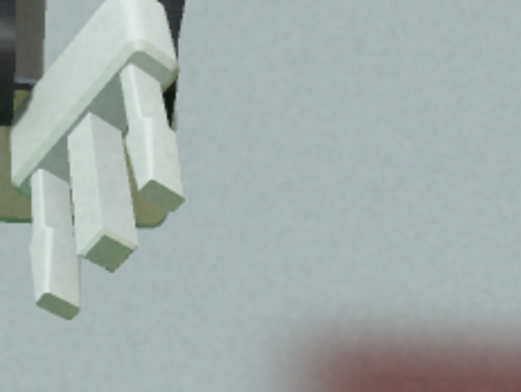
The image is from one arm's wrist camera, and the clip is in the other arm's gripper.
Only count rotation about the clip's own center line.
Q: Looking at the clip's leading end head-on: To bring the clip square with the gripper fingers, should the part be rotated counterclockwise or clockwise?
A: Counterclockwise

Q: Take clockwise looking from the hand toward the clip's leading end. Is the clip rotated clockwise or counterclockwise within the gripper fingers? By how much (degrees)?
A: 31° counterclockwise

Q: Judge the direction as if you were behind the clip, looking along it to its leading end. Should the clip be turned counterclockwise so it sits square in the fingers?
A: No

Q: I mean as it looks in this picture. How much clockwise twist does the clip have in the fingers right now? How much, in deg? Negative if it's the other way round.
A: 31
